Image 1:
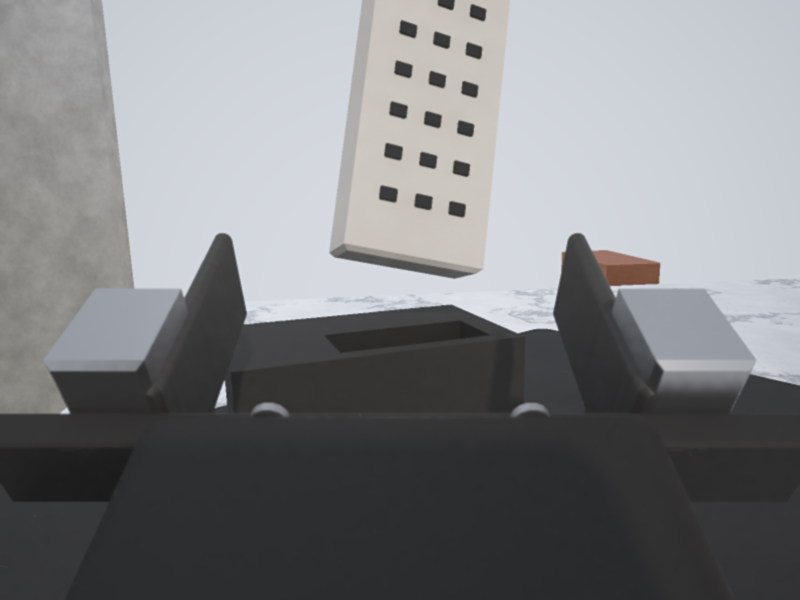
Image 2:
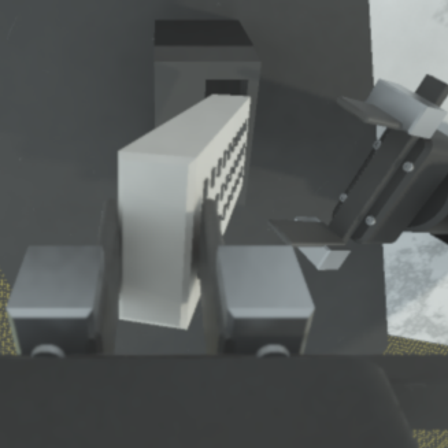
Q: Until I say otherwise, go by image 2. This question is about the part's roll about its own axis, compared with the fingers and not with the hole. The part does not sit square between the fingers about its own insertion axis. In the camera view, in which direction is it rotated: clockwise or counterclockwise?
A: Clockwise

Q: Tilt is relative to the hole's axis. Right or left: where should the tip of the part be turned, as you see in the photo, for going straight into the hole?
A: left

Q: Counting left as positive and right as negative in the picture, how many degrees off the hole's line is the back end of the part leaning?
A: 9°

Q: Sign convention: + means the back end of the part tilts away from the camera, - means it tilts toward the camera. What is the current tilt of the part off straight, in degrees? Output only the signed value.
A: -17

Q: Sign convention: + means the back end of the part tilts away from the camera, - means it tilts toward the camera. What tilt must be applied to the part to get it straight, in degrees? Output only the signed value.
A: +17

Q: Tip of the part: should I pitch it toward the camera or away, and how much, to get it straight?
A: Toward, 17°
